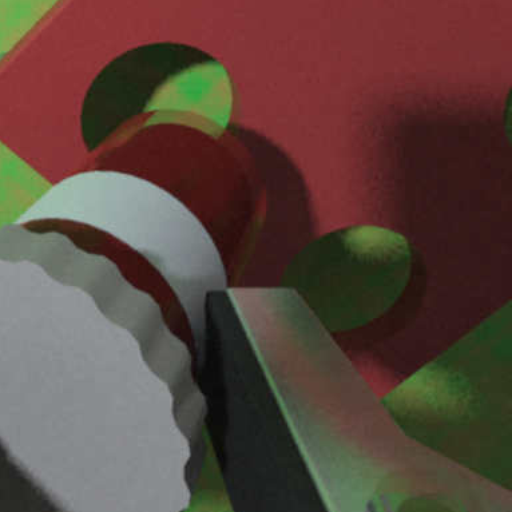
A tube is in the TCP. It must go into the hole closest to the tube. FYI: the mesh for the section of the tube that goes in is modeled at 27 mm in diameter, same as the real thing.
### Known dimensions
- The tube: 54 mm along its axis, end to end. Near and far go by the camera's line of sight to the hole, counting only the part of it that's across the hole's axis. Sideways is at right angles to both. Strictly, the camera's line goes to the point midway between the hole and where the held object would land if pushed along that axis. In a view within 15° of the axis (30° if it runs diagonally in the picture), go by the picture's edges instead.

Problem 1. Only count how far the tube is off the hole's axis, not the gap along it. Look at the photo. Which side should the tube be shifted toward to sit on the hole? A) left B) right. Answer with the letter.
B

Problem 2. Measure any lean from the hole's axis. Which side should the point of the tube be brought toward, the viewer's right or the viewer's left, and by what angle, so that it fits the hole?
The viewer's left, 25°

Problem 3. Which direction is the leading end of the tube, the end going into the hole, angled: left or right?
right

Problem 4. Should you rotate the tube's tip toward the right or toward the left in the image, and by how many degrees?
Toward the left, 25°

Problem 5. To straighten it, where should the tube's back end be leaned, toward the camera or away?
It should be leaned away from the camera.

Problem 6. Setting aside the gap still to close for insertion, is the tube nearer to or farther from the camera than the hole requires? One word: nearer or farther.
farther

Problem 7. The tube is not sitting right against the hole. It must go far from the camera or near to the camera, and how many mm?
Near to the camera, by 4.5 mm.
